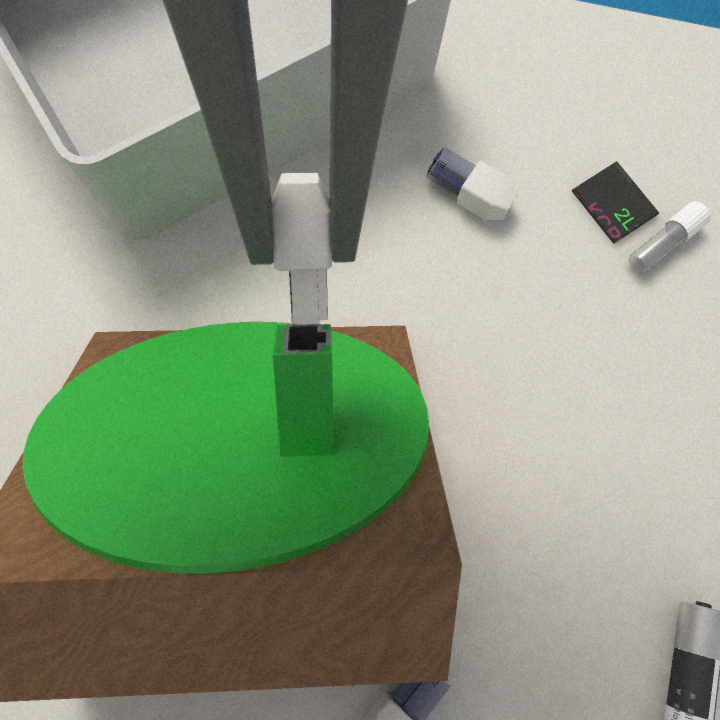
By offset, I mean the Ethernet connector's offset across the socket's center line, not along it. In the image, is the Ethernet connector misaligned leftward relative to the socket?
No
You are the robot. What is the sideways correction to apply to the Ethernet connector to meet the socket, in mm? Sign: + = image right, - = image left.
-0.9 mm
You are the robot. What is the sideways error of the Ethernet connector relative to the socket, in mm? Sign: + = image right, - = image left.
+0.9 mm
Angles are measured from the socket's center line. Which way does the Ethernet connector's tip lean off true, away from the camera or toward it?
Toward
